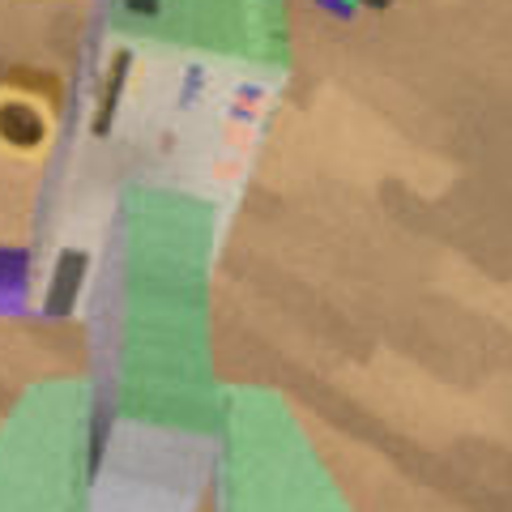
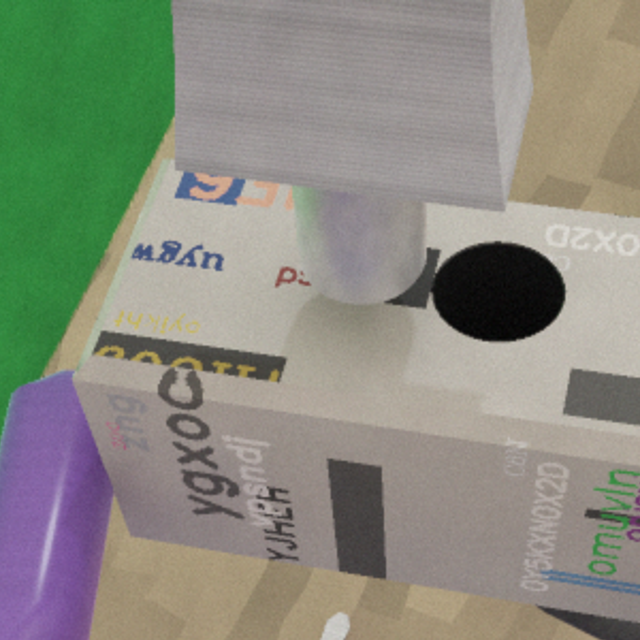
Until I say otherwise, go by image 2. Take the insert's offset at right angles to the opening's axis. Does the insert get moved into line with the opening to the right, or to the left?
right
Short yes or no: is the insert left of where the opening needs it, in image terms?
Yes
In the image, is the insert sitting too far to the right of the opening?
No
